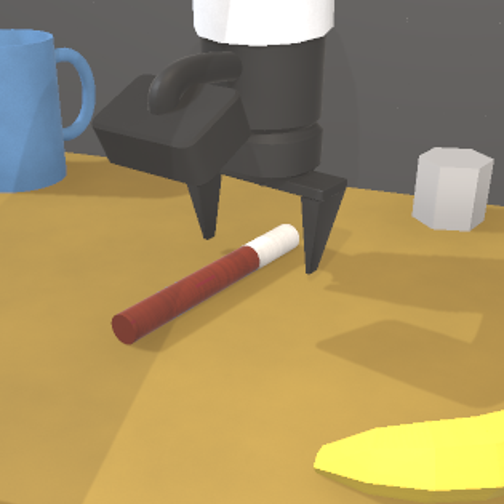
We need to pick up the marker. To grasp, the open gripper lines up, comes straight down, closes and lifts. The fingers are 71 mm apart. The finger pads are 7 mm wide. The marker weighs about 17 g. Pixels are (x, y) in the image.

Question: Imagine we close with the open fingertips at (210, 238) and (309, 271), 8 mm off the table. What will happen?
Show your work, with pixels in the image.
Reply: Way in: clear.
The fingers overlap it by 8 mm from their tips.
Width at the pads: 15 mm
Once gripped, the pads press on it about 5° from head-on.
Weight: about 17 g
Center of mass: (215, 277), 37 mm horizontally from the middle of where it's gripped
The pads can hold that.
Answer: It's held firmly, and lifts cleanly.
